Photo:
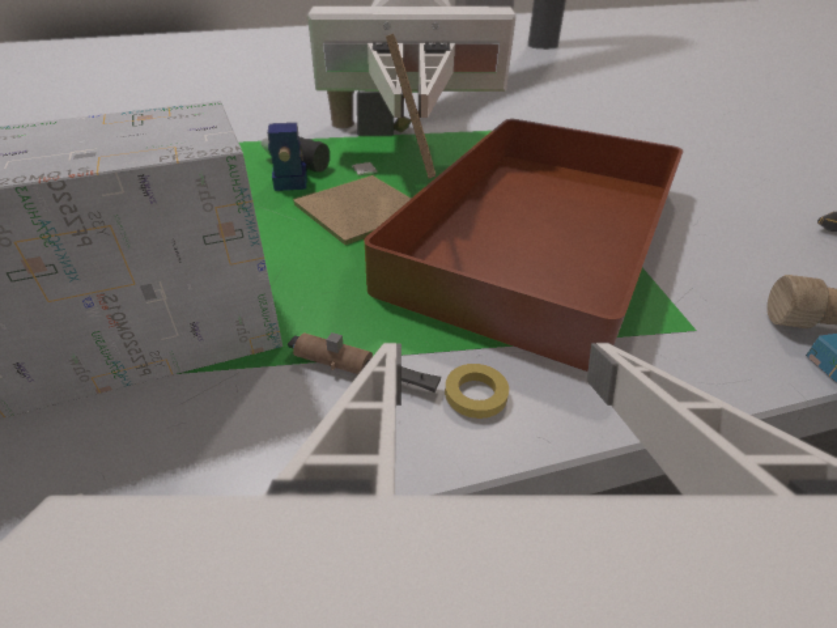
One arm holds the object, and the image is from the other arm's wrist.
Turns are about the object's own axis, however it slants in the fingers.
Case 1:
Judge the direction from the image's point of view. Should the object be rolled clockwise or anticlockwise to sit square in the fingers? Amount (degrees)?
clockwise, 19°

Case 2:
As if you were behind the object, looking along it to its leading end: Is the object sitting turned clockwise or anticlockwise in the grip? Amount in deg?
clockwise, 19°

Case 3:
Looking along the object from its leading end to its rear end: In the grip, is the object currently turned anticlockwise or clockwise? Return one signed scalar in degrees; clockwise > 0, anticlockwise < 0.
-19
